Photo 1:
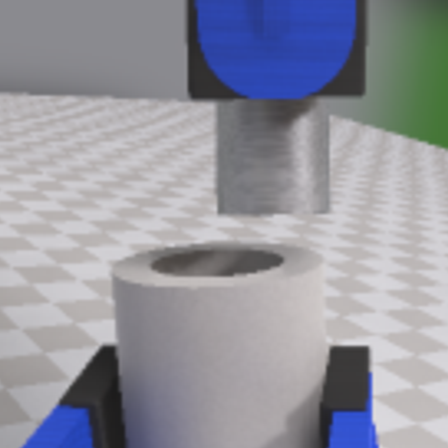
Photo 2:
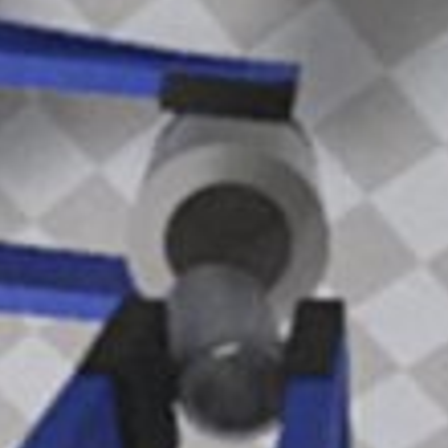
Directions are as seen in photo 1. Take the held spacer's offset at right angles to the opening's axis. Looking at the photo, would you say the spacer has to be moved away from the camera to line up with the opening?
Yes
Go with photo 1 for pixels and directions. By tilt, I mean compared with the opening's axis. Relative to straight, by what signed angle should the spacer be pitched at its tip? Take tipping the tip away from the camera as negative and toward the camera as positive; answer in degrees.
-9°
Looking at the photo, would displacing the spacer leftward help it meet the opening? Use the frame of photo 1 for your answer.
Yes
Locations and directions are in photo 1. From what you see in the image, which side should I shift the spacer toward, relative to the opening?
The left
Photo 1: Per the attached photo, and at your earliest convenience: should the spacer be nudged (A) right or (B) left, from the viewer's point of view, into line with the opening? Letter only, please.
B
